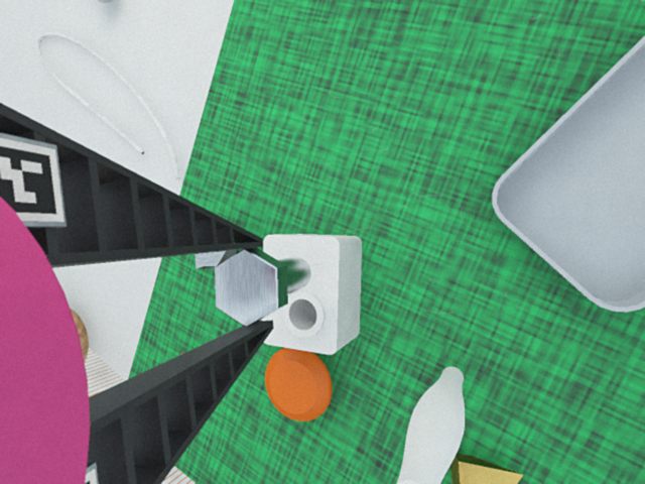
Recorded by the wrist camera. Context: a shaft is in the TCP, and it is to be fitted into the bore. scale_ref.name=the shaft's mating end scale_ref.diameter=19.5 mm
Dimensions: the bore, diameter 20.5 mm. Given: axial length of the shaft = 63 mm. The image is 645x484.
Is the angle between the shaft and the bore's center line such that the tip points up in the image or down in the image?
Up
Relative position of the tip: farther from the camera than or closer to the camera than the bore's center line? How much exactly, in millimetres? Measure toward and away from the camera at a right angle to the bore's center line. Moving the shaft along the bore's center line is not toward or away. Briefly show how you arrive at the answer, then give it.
Tip at (295, 273), bore at (302, 314)
Gap along the axis ≈ 23.4 mm
Pushed straight in, it lands at (312, 269)
Its miss has a component of 23.0 px closer to the camera
Scale that way ≈ 1.39 px/mm
Offset = 23.0 / 1.39 = 16.5 mm
So: Closer, 16.5 mm
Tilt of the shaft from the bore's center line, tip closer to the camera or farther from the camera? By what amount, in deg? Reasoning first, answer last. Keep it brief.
If it were straight, the shaft would be seen about 29° from end-on
It's seen about 21° from end-on
Its back end leans 29 - 21 = 8° closer to the camera, so its tip points farther from the camera
So: Farther, 8°
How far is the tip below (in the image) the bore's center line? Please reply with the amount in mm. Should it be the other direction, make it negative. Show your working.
Tip at (295, 273), bore at (302, 314)
Gap along the axis ≈ 23.4 mm
Pushed straight in, it lands at (312, 269)
Its miss has a component of 39.8 px up in the image
Scale that way ≈ 1.57 px/mm
Offset = 39.8 / 1.57 = 25.4 mm
So: -25.4
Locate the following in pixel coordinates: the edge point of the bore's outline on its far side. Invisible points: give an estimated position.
(289, 318)
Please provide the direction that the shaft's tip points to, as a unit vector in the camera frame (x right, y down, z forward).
[0.28, -0.03, 0.96]
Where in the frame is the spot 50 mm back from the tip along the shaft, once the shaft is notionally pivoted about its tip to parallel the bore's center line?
(245, 283)
